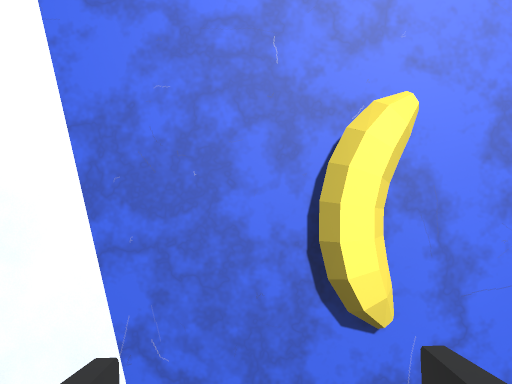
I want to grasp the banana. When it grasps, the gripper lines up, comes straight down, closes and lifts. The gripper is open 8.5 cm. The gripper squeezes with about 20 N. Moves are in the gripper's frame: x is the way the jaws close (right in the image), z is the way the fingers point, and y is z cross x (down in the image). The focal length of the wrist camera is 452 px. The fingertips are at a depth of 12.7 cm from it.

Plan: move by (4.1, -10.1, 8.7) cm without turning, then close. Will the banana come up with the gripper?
No

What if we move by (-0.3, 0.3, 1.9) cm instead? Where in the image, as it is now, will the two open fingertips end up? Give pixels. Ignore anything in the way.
(129, 364) and (391, 354)

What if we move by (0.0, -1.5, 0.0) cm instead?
(117, 325) and (418, 314)

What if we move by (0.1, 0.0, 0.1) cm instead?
(125, 377) and (424, 366)

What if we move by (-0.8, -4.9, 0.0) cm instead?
(82, 206) and (383, 194)

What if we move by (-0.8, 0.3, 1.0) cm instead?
(104, 375) and (383, 365)

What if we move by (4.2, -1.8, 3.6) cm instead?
(264, 284) and (501, 275)

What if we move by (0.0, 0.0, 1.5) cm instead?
(134, 359) and (404, 349)
